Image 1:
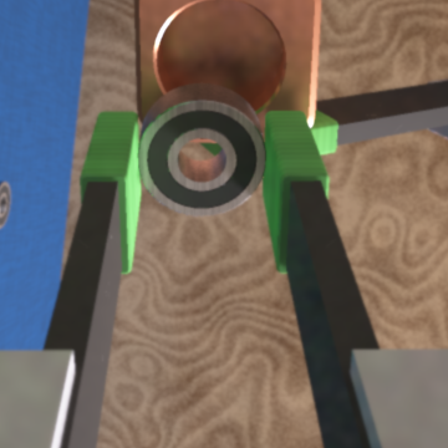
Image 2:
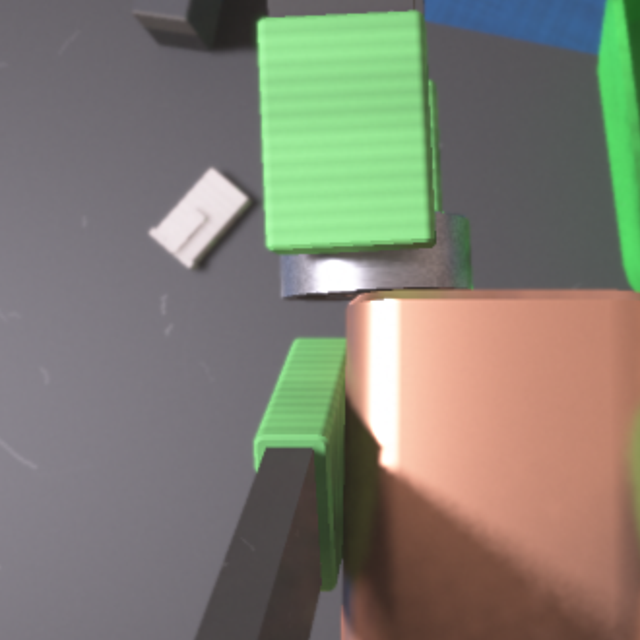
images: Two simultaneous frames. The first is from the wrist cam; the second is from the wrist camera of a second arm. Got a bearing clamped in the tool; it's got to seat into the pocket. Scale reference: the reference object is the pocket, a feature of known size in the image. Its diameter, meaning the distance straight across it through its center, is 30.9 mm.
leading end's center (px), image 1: [201, 140]
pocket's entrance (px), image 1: [219, 62]
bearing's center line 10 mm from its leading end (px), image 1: [201, 158]
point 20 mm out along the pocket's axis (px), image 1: [214, 88]
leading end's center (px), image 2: [377, 294]
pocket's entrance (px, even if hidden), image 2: [498, 311]
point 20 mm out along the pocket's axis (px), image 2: [498, 185]
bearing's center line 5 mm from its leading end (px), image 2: [376, 263]
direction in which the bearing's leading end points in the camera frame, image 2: [0.05, 1.00, -0.04]
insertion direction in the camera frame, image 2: [0.00, 0.99, -0.13]
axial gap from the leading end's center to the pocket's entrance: 3.3 mm
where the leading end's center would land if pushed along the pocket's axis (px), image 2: [377, 315]
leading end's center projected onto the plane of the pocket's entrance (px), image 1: [202, 135]
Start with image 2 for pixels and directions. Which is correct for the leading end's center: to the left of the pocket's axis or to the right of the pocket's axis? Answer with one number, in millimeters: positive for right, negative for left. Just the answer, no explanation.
-18.8
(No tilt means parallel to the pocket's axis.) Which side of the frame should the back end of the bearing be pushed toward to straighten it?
Right
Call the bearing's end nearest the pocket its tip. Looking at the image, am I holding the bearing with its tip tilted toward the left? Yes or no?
No
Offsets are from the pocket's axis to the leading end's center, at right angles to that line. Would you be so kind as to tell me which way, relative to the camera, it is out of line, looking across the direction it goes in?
Away from the camera
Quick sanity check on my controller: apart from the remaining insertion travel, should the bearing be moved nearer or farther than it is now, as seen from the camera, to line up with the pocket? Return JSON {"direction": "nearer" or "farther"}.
{"direction": "nearer"}
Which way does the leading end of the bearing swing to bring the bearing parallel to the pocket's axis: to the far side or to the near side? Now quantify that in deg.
near side, 5 degrees
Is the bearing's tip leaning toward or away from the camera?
It's leaning away from the camera.
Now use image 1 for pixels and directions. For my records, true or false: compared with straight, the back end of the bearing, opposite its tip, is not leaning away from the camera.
False
